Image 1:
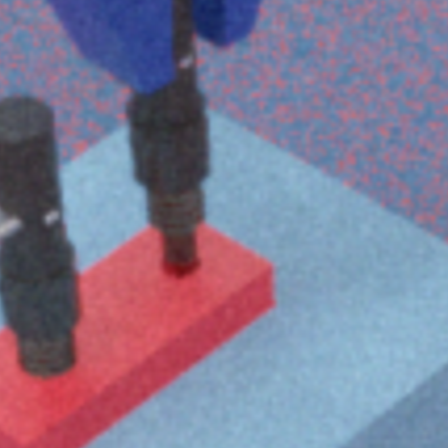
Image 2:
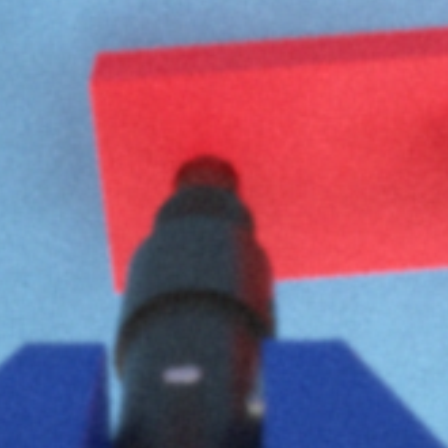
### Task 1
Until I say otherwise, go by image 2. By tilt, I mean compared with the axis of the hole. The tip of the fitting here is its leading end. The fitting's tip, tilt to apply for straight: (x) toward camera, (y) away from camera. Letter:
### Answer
y
